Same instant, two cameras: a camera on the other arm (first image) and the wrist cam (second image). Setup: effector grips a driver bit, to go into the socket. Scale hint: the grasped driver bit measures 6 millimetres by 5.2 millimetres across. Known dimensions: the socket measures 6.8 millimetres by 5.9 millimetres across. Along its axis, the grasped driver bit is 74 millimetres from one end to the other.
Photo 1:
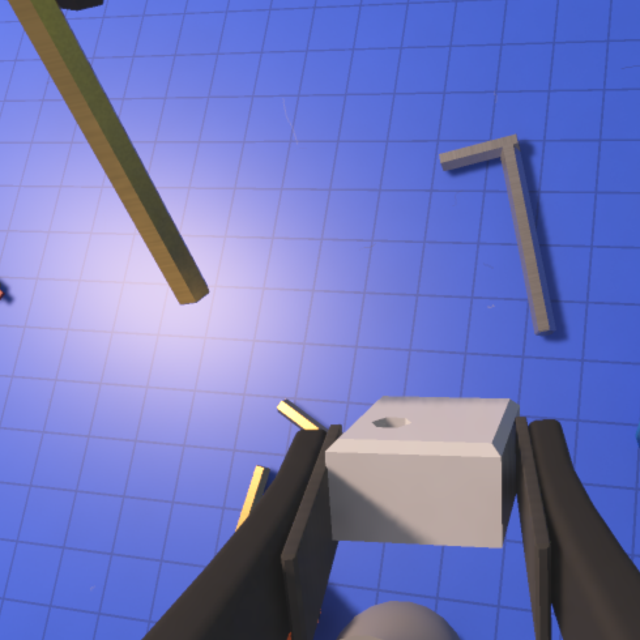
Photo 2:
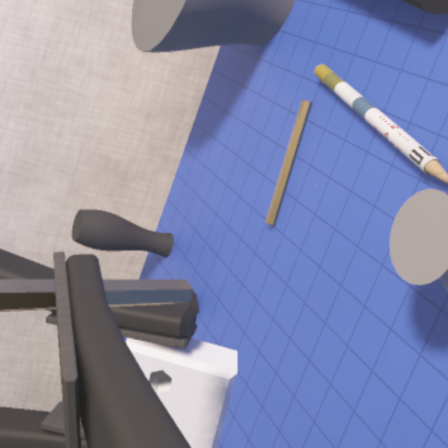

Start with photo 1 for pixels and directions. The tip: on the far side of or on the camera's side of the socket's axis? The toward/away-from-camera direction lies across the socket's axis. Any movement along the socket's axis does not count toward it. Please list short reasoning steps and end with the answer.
Photo 1: tip at (194, 295), socket at (391, 422)
Photo 2: tip at (183, 291), socket at (159, 381)
Let g be the gap along the axis, d the offset away from photo 1's camera, and s the offset to the right in photo 1
s ≈ -30.7 mm
In photo 1 it looks 22.5 mm out along the axis: 0.96 g + 0.27 d + 0.03 s = 22.5
In photo 2 it looks 0.6 mm across the axis (right is positive): 0.93 d + 0.36 s = 0.6
Solving: g = 20.9 mm, d = 12.5 mm
Answer: Far side

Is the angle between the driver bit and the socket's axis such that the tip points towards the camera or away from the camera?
Away

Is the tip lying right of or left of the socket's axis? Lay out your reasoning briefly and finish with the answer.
Tip at (194, 295), socket at (391, 422)
Gap along the axis ≈ 20.9 mm
Pushed straight in, it lands at (203, 417)
Its miss has a component of 187.5 px left
Scale that way ≈ 6.11 px/mm
Offset = 187.5 / 6.11 = 30.7 mm
Answer: Left
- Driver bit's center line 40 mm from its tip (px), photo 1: (67, 64)
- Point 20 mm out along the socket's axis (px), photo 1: (387, 302)
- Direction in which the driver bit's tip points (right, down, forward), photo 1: [0.22, 0.77, 0.59]
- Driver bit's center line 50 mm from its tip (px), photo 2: (45, 294)
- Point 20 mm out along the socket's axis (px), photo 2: (151, 416)
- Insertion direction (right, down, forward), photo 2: [0.25, -0.16, 0.96]
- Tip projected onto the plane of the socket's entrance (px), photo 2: (188, 265)

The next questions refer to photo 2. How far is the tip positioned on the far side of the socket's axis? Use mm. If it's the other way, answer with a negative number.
-33.1

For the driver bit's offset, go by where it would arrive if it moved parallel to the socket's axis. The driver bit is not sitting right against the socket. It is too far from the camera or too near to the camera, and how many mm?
Too near to the camera, by 33.1 mm.

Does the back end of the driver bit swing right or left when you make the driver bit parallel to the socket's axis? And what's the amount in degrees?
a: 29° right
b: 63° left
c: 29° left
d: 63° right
a
